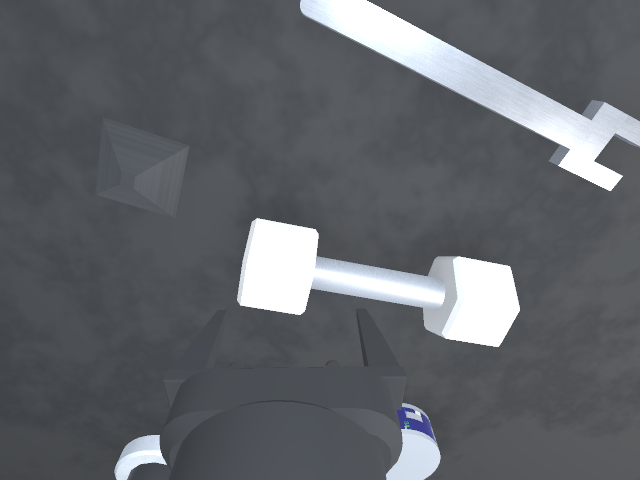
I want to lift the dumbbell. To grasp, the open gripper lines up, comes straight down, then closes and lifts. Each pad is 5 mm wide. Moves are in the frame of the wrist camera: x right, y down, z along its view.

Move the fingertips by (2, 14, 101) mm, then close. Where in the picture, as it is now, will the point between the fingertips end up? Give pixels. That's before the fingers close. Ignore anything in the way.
(304, 305)

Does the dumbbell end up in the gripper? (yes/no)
no

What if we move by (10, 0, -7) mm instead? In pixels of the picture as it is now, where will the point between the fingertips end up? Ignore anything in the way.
(312, 315)

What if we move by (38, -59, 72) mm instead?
(356, 204)

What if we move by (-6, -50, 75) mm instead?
(292, 219)

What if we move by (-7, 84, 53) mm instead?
(287, 429)

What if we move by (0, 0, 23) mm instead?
(295, 304)

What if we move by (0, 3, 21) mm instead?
(295, 309)

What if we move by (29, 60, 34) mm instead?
(345, 403)

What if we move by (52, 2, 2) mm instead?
(398, 316)
